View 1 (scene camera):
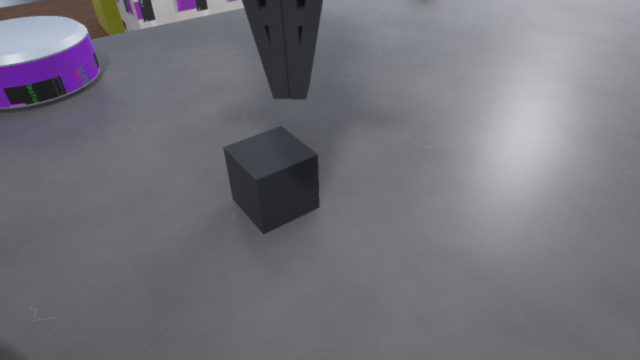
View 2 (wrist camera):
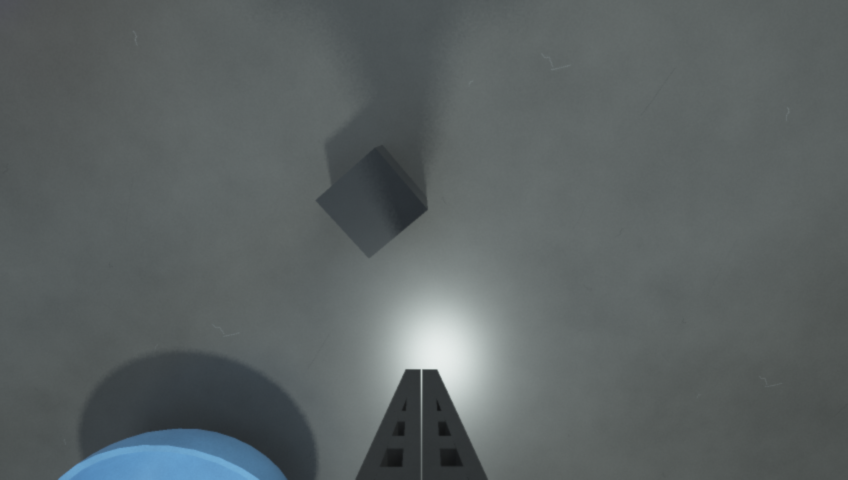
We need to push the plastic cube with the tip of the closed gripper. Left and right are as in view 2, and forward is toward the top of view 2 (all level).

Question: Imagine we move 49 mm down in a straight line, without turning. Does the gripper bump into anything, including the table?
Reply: No.
